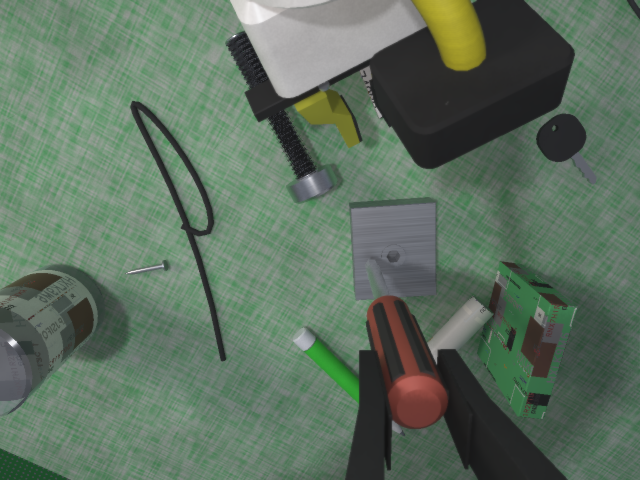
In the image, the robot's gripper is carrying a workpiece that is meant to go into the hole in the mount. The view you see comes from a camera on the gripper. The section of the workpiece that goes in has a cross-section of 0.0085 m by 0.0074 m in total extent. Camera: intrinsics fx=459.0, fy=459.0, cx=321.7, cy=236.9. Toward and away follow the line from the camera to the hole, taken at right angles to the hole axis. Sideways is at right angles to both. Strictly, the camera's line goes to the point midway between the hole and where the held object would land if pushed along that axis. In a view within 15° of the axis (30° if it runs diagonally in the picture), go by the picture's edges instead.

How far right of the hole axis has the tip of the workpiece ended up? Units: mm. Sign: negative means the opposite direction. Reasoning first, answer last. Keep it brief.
Tip at [371, 264], hole at [393, 256]
Gap along the axis ≈ 8.0 mm
Pushed straight in, it lands at [370, 260]
Its miss has a component of 23.1 px left
Scale that way ≈ 1.57 px/mm
Offset = 23.1 / 1.57 = 14.7 mm
So: -14.7
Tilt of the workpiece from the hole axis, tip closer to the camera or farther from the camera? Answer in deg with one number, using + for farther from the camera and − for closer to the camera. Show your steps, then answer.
If it were straight, the workpiece would be seen about 20° from end-on
It's seen about 20° from end-on
Its tail end leans 20 - 20 = 0°
So: 0
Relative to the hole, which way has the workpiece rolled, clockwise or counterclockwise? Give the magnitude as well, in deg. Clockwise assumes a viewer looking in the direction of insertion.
Clockwise, 3 deg
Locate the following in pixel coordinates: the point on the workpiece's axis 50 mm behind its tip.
[381, 296]
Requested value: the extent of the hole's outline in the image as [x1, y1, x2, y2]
[386, 250, 400, 262]
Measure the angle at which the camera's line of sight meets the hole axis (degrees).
20 deg
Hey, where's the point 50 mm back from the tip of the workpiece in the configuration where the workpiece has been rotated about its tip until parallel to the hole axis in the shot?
[381, 296]
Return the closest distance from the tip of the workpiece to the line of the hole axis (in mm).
15.0 mm
